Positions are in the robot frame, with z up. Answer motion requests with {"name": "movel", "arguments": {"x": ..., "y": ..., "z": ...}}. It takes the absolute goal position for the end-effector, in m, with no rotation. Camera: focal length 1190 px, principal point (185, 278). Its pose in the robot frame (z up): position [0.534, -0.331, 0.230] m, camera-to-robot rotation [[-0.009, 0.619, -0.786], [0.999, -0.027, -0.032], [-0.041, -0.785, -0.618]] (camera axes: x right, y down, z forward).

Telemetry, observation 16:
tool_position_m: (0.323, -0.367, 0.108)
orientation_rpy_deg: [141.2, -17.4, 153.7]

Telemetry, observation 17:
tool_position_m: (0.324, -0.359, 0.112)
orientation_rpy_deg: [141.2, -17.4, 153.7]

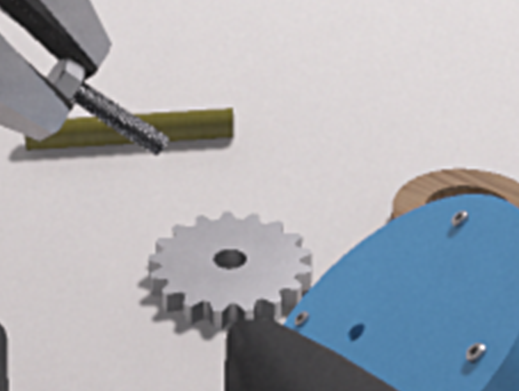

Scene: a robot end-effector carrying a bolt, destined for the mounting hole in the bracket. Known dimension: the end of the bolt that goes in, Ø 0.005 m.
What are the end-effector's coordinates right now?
(0.324, -0.359, 0.112)
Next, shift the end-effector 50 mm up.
{"name": "movel", "arguments": {"x": 0.324, "y": -0.359, "z": 0.162}}
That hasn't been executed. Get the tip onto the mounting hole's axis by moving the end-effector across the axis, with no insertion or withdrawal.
{"name": "movel", "arguments": {"x": 0.324, "y": -0.360, "z": 0.112}}
